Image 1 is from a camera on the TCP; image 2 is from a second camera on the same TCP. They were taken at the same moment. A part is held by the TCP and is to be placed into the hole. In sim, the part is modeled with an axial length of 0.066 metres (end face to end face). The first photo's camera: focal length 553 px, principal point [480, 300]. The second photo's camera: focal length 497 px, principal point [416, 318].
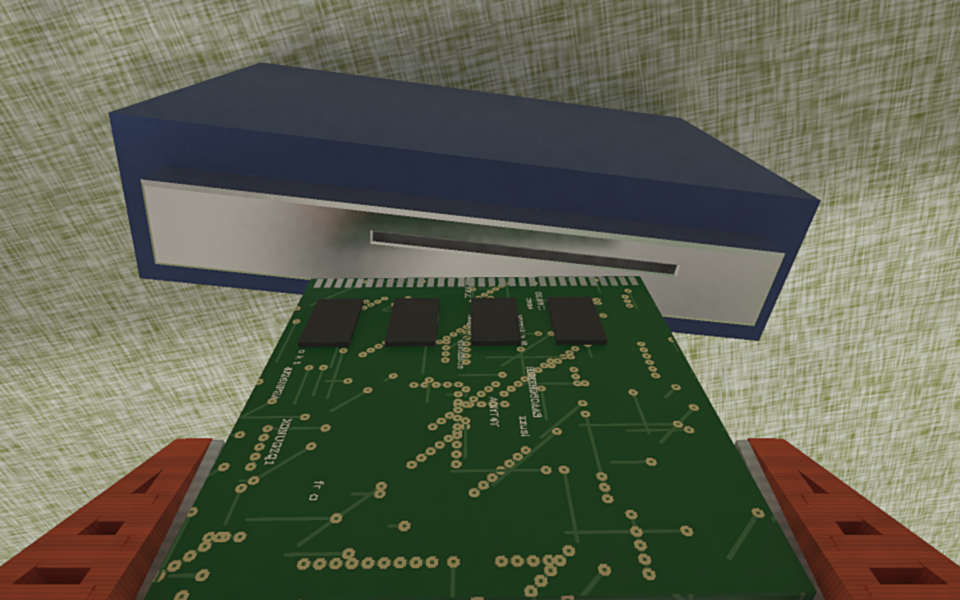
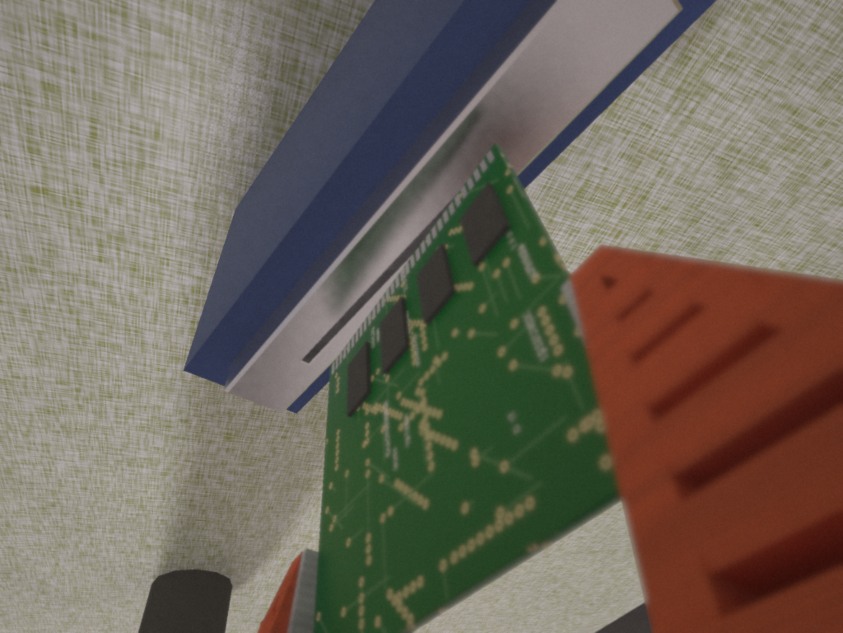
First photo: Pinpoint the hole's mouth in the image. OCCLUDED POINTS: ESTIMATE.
[527, 254]

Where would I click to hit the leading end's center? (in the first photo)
[476, 280]

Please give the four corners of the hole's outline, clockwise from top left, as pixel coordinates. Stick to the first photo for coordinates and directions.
[375, 232], [675, 265], [672, 275], [375, 242]

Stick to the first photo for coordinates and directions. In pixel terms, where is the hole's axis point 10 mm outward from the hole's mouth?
[532, 274]

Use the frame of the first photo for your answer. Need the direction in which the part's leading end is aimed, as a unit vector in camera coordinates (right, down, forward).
[-0.01, -0.51, 0.86]

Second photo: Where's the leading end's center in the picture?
[402, 273]

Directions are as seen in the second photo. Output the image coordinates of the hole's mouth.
[379, 284]

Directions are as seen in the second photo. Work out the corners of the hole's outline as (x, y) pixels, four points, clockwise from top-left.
[469, 182], [476, 188], [309, 363], [302, 360]

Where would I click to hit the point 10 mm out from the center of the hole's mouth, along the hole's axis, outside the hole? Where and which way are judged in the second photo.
[381, 311]

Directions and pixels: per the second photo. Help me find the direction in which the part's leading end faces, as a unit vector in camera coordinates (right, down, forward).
[-0.08, -0.65, 0.75]

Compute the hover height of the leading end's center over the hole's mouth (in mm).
9.6 mm

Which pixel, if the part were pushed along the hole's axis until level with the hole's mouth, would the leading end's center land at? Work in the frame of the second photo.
[399, 248]

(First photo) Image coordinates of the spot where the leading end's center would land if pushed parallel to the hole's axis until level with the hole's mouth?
[475, 260]

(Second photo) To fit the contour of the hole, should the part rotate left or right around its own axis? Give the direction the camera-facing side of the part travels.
Right

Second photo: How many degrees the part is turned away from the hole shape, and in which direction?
7° counterclockwise

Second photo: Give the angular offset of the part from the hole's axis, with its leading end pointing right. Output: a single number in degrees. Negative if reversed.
1

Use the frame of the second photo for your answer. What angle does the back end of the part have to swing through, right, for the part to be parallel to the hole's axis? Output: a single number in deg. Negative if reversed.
1

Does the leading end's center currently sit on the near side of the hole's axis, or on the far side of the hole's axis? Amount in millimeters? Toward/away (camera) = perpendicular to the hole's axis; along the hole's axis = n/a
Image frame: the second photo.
Near side, 9.8 mm

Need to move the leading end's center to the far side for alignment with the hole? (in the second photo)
Yes

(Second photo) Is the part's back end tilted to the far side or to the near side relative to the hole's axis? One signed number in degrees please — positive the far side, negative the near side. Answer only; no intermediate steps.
-1
